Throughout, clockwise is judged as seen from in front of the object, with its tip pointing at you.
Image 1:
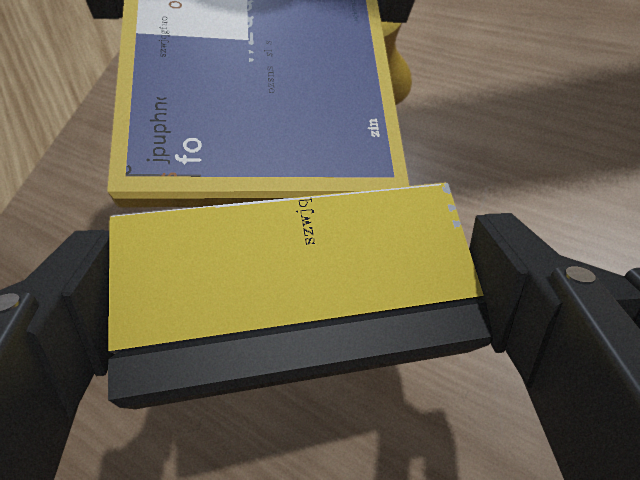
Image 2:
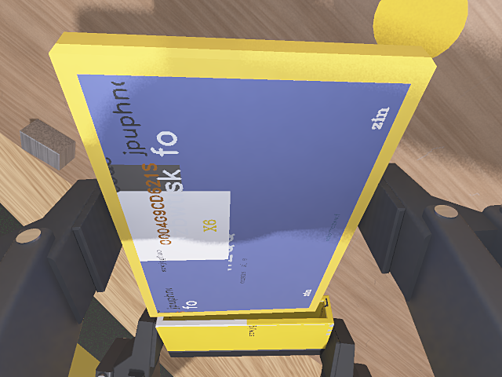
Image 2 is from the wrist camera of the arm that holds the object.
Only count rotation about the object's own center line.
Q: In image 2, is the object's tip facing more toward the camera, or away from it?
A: Away
